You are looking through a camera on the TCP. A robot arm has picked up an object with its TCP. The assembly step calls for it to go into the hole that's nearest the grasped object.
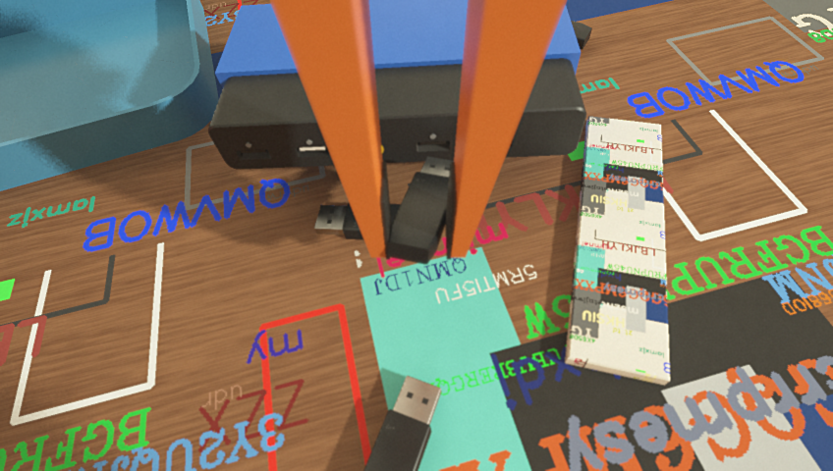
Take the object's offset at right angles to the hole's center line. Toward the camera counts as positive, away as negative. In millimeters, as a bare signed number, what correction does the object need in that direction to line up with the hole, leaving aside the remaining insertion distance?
-1
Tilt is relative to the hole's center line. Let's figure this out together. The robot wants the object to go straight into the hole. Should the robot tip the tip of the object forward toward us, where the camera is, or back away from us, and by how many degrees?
Forward toward us, 15 degrees.
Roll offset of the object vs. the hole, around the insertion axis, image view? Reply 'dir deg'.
cw 4
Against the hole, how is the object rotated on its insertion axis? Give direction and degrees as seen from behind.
Clockwise 4°
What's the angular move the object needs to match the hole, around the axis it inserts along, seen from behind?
4 degrees counterclockwise
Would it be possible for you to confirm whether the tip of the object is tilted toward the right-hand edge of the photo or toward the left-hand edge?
It is tilted toward the right-hand edge.
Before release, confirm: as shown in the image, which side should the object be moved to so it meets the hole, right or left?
Left
